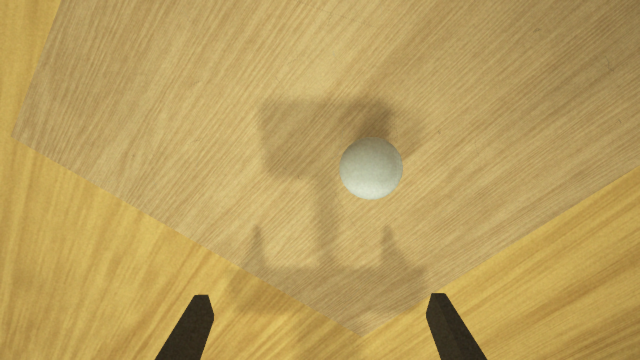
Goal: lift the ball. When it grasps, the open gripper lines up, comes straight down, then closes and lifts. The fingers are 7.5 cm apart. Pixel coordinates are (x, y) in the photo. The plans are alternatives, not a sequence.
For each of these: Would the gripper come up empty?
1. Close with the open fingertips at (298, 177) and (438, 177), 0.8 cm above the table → No.
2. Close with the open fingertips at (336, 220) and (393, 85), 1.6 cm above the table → No.
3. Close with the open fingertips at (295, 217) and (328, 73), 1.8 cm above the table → Yes.
